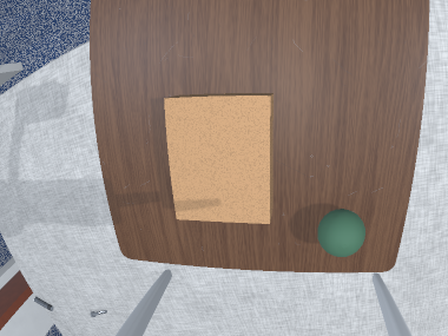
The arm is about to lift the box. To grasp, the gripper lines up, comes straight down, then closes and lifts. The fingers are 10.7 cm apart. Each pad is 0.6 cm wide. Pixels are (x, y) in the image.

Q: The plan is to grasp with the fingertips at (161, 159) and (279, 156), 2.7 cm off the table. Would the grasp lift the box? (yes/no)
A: yes
